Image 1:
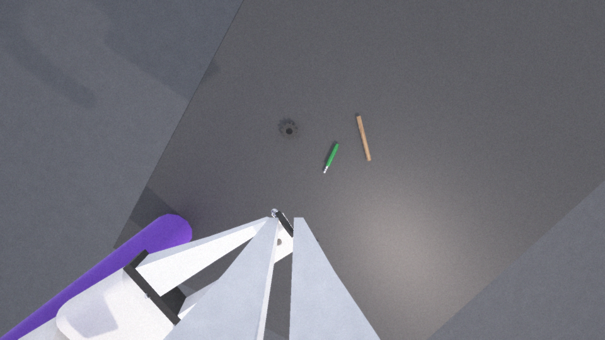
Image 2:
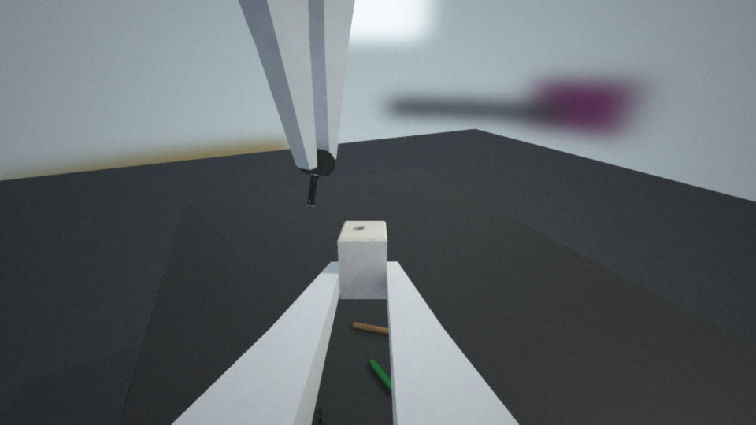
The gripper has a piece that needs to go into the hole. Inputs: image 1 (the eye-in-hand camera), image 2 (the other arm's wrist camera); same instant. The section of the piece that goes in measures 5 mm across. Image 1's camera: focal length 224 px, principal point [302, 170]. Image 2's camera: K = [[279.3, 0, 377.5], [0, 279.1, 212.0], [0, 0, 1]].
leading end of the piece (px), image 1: [274, 211]
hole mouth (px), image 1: [278, 242]
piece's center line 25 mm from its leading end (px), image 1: [287, 226]
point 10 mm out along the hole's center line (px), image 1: [278, 249]
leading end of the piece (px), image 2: [310, 206]
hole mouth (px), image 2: [358, 227]
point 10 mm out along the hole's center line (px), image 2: [357, 207]
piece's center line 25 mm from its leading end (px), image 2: [317, 156]
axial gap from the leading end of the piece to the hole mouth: 0.76 cm
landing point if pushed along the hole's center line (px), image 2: [311, 220]
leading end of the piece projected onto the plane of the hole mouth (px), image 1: [273, 208]
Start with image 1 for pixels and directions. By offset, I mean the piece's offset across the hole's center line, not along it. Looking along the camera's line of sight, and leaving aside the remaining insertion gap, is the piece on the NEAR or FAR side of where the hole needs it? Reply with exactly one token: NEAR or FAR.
NEAR
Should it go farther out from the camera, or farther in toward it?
Farther out from the camera, 27.0 mm.
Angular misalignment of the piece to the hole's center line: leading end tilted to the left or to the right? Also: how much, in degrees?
left, 16°
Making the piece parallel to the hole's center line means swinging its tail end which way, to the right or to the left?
left
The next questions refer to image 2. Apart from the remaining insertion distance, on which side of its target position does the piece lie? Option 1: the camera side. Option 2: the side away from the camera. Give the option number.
2
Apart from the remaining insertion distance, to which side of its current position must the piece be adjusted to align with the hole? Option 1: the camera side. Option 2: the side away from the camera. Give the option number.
1
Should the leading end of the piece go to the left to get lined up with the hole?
no
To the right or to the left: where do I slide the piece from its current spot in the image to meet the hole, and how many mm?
To the right, 22.4 mm
